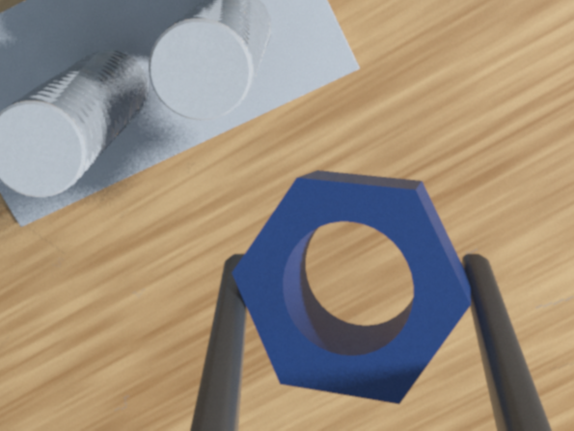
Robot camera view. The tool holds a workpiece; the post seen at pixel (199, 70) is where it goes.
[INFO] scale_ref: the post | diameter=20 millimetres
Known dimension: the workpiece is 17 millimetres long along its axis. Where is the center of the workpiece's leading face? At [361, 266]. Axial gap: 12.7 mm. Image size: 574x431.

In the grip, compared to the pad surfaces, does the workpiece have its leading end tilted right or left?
Right

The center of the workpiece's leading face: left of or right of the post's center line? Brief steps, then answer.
Leading end at [361, 266], post at [199, 70]
Gap along the axis ≈ 12.7 mm
Pushed straight on, it lands at [358, 235]
Its miss has a component of 183.7 px right
Scale that way ≈ 5.32 px/mm
Offset = 183.7 / 5.32 = 34.5 mm
Final answer: Right

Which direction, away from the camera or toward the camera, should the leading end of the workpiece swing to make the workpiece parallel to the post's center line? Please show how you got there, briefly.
If it were straight, the workpiece would be seen about 27° from end-on
It's seen about 14° from end-on
Its rear end leans 27 - 14 = 13° toward the camera, so its leading end points away from the camera
Final answer: Toward

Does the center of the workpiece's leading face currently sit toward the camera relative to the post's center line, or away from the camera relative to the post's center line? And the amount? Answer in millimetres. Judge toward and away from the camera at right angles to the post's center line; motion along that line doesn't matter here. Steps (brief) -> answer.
Leading end at [361, 266], post at [199, 70]
Gap along the axis ≈ 12.7 mm
Pushed straight on, it lands at [358, 235]
Its miss has a component of 136.1 px away from the camera
Scale that way ≈ 5.07 px/mm
Offset = 136.1 / 5.07 = 26.8 mm
Final answer: 26.8 mm away

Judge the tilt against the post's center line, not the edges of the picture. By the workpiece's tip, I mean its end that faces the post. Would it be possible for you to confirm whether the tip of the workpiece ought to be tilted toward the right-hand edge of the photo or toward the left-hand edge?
It ought to be tilted toward the left-hand edge.

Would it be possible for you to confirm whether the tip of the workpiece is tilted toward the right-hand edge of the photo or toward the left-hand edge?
It is tilted toward the right-hand edge.

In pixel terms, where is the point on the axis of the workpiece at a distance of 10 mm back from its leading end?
[353, 278]

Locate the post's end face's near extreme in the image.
[206, 22]

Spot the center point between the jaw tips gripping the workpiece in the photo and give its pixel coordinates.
[356, 261]

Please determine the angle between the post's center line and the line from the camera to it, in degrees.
15

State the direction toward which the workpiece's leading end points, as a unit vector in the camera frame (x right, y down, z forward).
[0.22, 0.05, 0.97]

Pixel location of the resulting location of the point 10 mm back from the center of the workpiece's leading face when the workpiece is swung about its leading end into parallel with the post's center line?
[365, 295]
